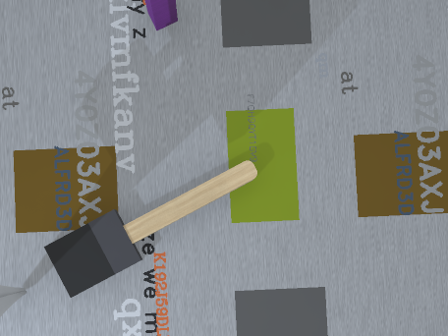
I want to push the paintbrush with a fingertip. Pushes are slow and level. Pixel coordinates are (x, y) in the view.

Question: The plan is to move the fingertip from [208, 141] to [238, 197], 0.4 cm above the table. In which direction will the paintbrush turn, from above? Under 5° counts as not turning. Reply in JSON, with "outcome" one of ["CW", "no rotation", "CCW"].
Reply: {"outcome": "CW"}
